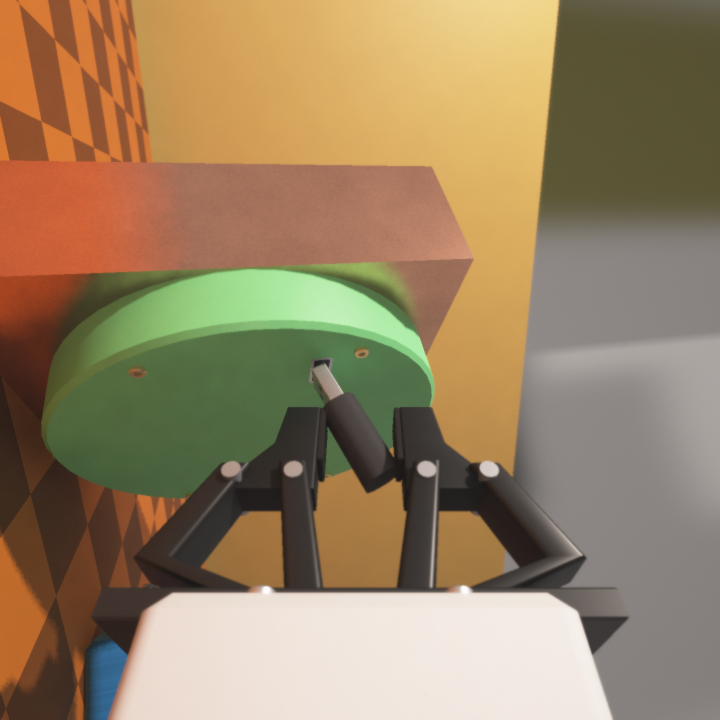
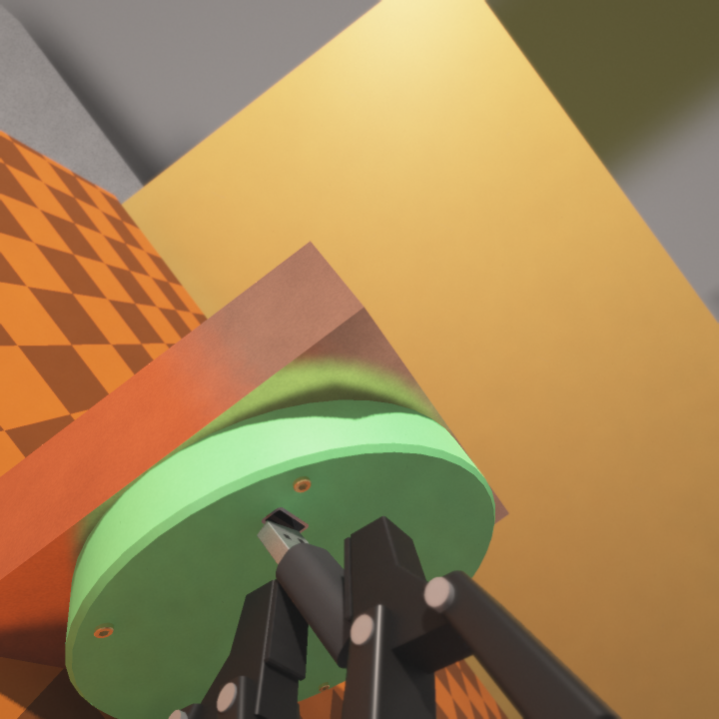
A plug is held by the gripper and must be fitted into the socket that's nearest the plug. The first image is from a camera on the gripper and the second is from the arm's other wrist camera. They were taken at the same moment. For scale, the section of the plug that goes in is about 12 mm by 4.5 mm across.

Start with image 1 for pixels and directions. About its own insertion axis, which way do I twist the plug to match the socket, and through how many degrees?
Clockwise, through 9 degrees.
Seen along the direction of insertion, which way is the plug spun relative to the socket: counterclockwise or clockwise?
It's spun counterclockwise.
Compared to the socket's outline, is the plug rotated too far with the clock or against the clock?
against
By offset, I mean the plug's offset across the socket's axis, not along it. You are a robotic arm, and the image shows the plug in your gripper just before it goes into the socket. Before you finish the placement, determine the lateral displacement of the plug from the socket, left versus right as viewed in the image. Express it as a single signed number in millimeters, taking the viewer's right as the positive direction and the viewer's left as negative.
-0.8 mm
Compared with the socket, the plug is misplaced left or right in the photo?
Left
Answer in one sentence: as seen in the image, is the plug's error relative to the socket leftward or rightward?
Its error is leftward.
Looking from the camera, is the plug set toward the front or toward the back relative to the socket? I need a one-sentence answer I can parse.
It is set toward the front.
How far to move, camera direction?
3.1 mm away from the camera.
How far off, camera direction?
3.1 mm too close to the camera.
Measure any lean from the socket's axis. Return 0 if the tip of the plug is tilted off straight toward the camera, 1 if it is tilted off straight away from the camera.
0
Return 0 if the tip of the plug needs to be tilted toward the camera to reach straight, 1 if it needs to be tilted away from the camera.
1
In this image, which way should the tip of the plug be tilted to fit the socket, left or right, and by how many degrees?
Right, 18 degrees
